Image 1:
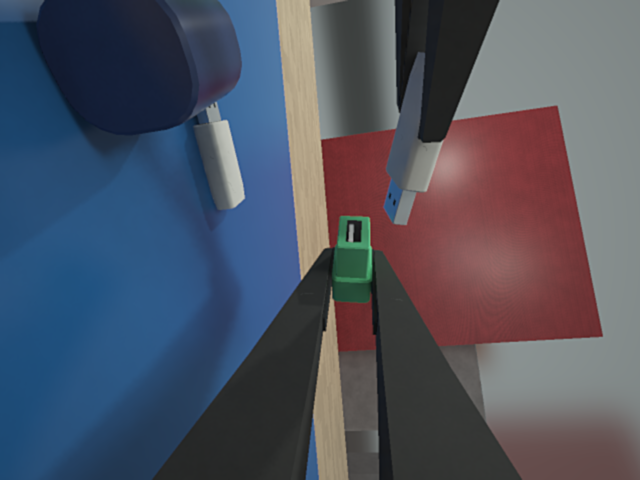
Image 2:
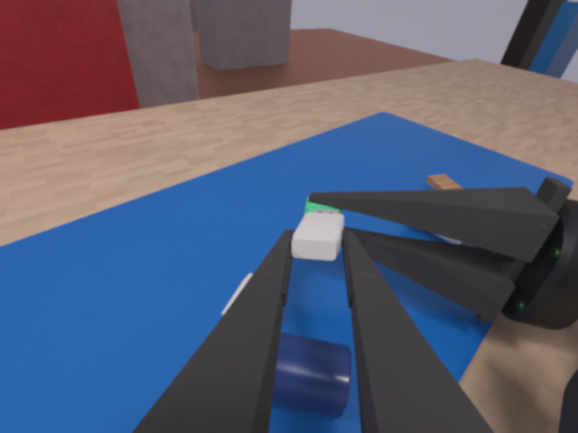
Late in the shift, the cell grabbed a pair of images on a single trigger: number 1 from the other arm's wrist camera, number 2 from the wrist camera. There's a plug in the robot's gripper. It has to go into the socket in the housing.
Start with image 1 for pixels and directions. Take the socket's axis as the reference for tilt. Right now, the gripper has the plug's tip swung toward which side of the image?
Left
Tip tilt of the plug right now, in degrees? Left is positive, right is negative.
+9°
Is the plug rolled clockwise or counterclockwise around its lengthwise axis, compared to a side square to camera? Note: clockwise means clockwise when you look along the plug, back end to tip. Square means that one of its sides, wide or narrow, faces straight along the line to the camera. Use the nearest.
Counterclockwise
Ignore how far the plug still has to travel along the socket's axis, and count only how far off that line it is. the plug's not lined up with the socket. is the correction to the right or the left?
to the left
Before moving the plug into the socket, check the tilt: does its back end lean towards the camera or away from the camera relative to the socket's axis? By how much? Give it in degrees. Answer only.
10° away
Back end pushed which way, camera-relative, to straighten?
Toward the camera.
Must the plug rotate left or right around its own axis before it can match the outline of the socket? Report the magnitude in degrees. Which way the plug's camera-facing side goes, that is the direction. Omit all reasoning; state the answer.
10° left
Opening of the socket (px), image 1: (354, 230)
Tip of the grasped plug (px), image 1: (394, 216)
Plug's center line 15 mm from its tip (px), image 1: (407, 171)
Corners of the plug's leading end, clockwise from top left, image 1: (383, 207), (395, 209), (406, 225), (392, 224)
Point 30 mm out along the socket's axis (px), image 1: (358, 144)
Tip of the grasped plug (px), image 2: (327, 213)
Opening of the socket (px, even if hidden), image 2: (322, 228)
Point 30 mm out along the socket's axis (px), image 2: (322, 261)
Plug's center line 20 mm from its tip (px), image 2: (322, 226)
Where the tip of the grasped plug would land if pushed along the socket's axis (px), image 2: (326, 207)
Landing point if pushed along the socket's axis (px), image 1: (392, 232)
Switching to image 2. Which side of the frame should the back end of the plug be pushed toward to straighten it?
Right
